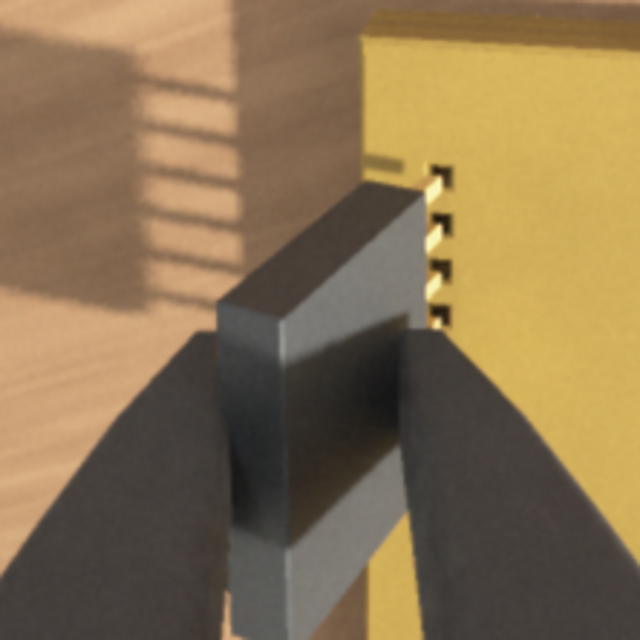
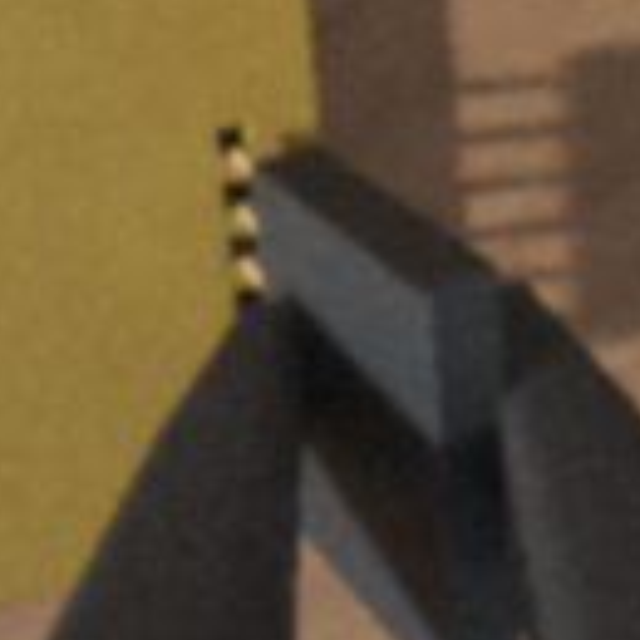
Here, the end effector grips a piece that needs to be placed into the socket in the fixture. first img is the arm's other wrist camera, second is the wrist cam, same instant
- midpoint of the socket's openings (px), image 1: (437, 293)
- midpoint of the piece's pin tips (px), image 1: (432, 300)
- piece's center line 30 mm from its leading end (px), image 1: (283, 457)
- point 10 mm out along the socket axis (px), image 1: (421, 343)
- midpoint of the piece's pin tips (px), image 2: (255, 290)
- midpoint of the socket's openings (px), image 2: (247, 275)
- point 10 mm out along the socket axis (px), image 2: (270, 329)
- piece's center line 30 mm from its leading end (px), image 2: (440, 459)
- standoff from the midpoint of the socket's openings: 2.3 mm
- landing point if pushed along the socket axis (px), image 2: (250, 278)
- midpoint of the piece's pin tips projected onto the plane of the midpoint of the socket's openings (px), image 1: (436, 290)
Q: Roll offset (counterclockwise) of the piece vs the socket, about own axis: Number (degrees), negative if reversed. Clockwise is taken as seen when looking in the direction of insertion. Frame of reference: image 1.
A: 0
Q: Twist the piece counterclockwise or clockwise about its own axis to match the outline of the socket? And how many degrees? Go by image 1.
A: 0°
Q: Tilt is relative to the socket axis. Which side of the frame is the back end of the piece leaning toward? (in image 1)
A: Left
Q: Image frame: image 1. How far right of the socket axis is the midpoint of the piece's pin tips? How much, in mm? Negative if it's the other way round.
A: -0.3
